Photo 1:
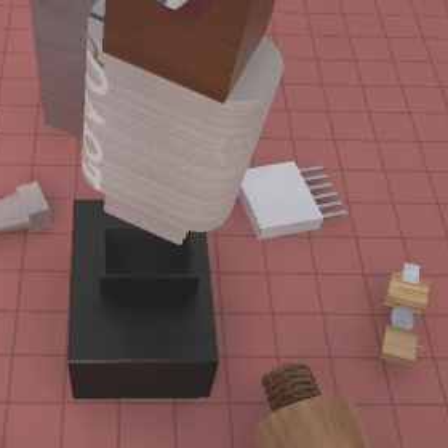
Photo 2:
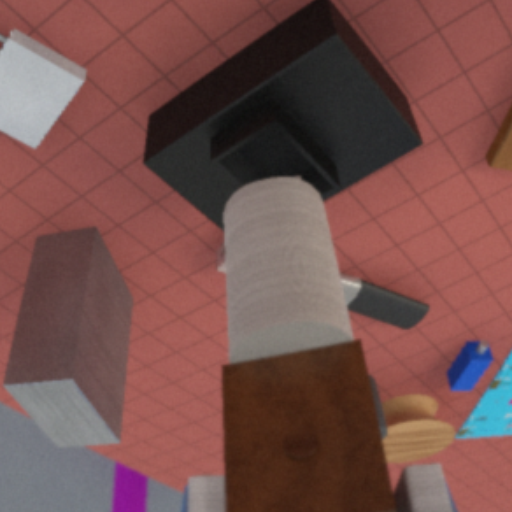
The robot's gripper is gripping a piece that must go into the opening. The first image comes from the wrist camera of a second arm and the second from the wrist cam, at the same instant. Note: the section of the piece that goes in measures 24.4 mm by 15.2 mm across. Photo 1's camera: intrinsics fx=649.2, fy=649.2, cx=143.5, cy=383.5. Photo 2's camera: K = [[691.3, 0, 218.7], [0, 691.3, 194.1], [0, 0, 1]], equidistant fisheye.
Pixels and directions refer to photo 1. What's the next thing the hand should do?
Swing the piece's tail end 5° left and 5° to the far side, pivoting on its tip. Roll it 26° counterclockwise, as seen from its tail end. Then push it straight in.
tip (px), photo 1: (152, 211)
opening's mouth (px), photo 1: (148, 250)
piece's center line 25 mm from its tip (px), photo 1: (165, 148)
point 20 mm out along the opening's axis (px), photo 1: (151, 204)
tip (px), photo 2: (278, 218)
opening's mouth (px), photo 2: (277, 174)
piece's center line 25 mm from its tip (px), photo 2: (288, 287)
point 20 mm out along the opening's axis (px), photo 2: (282, 228)
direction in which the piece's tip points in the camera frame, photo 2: [-0.02, -0.59, 0.81]
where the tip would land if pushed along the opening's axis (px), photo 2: (274, 174)
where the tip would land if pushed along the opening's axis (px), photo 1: (150, 249)
